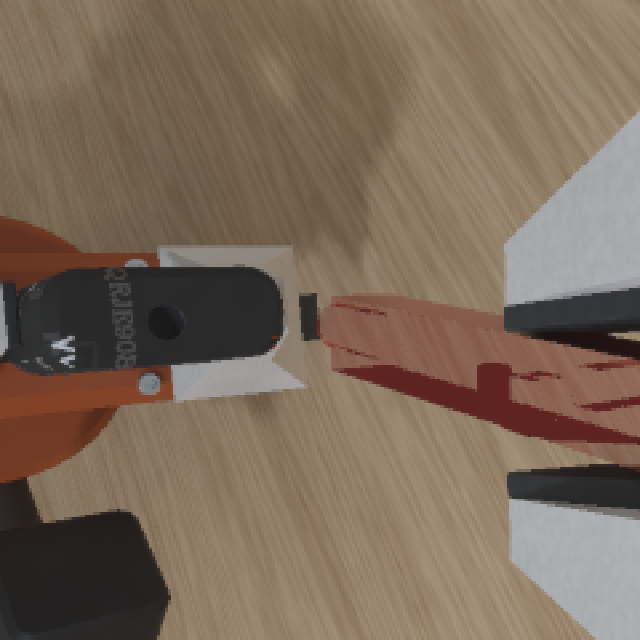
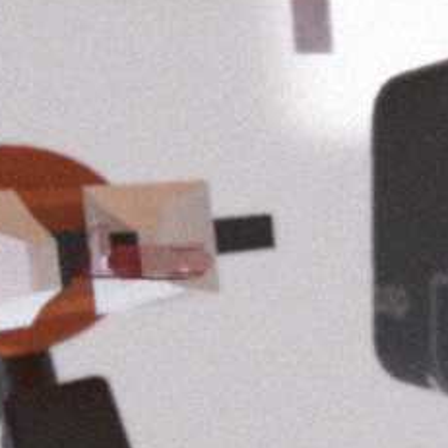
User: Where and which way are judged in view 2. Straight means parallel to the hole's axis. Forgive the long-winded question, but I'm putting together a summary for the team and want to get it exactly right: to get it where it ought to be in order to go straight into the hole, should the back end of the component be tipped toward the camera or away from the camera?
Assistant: Away

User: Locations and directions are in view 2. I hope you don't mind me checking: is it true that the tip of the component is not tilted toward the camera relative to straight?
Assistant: Yes

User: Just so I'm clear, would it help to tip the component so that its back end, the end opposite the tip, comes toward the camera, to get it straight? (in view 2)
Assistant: No

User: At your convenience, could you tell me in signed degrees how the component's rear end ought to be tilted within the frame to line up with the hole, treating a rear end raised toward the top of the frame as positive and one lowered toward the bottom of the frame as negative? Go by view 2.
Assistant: +2°

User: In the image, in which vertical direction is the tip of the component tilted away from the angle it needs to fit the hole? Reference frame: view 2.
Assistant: Up

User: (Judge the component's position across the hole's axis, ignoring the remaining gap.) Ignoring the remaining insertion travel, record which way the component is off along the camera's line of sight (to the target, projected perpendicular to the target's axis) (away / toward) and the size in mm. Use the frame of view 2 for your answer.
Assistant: Toward, 4 mm

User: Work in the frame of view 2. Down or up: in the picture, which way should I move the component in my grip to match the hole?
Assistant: up

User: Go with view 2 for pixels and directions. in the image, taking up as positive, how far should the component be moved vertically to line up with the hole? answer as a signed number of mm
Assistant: +5 mm

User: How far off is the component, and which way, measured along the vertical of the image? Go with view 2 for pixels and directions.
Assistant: 5 mm toward the bottom
